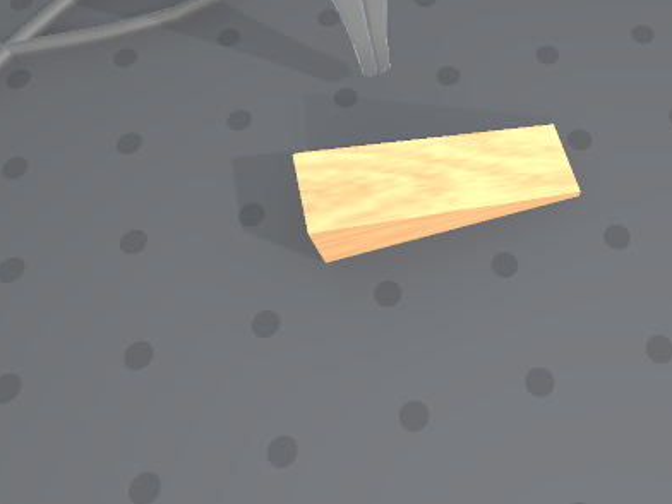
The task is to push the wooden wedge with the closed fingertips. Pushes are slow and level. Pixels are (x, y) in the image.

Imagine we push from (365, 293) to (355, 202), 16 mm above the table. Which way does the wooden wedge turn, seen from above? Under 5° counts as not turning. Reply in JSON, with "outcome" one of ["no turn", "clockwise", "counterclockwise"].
{"outcome": "clockwise"}
